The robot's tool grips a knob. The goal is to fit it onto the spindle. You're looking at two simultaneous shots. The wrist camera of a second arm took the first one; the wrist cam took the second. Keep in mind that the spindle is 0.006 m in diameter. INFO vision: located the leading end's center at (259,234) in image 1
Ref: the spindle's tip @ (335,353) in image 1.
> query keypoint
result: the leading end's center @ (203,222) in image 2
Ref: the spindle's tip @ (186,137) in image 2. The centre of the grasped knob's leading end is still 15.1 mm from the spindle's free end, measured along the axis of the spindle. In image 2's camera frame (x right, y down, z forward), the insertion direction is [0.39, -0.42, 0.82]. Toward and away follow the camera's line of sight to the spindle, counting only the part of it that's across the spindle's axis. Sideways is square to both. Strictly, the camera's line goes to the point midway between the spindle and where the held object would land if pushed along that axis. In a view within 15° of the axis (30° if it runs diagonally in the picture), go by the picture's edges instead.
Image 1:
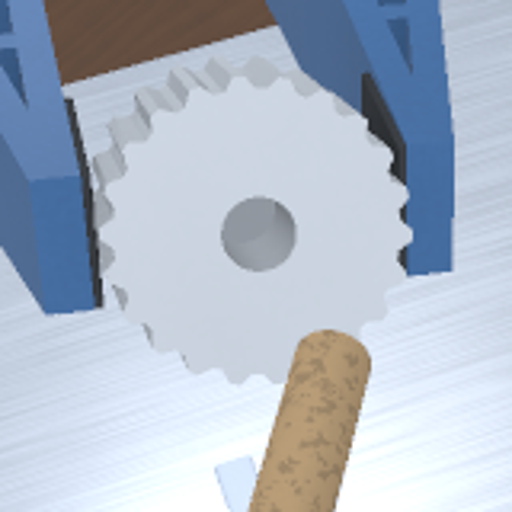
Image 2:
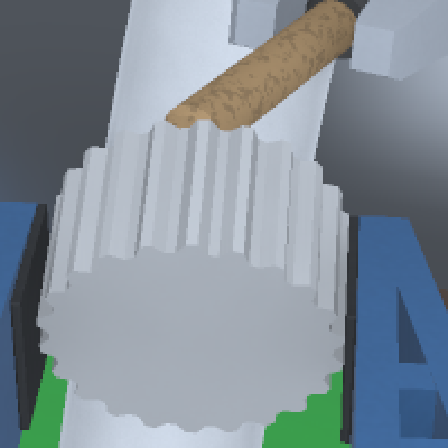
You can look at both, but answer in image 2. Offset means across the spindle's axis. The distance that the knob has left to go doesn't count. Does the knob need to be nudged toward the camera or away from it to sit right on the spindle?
Away from it

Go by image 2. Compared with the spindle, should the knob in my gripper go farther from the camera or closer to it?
It should go farther from the camera.

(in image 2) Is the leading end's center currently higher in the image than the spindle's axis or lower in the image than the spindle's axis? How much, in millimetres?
Lower, 7.0 mm
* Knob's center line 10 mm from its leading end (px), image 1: (242,211)
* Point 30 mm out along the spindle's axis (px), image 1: (394,138)
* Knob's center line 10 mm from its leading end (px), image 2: (194,310)
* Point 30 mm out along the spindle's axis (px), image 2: (27,257)
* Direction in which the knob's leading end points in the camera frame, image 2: [0.04, -0.79, 0.61]
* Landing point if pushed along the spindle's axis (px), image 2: (272,162)
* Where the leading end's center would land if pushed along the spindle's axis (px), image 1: (220,348)

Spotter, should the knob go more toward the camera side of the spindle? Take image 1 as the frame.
Yes

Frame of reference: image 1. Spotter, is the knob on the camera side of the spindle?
No

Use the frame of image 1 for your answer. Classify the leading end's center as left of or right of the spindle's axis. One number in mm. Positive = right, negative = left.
-8.5

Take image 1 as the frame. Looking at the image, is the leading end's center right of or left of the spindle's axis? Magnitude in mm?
Left, 8.5 mm

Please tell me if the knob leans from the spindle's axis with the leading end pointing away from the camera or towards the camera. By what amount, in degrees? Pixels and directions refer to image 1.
Towards, 30°

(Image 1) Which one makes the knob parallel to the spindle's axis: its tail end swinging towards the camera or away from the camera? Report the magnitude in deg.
Towards, 30°

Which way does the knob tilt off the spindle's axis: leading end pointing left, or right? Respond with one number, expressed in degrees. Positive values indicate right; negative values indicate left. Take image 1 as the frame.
+13

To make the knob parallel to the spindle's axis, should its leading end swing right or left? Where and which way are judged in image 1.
Left
